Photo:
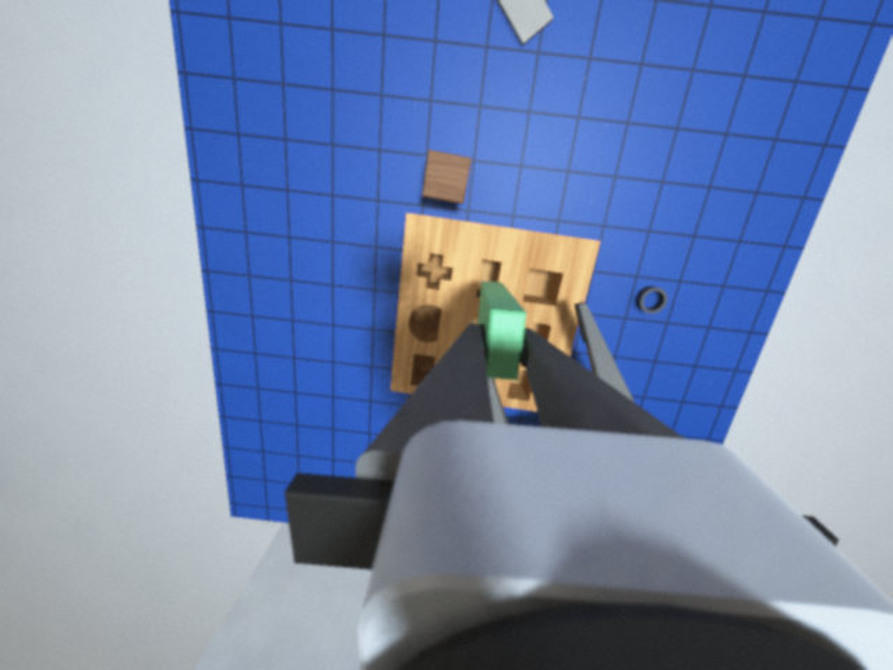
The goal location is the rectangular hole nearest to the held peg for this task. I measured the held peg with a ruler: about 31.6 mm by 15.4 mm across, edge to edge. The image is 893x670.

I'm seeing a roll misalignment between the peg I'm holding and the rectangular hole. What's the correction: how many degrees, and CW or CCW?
4° CW
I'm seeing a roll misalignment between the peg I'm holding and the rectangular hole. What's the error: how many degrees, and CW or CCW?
4° CCW
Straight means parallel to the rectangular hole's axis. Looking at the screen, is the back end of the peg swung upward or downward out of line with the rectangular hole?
upward
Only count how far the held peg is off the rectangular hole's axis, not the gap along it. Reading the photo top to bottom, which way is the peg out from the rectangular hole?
Toward the bottom
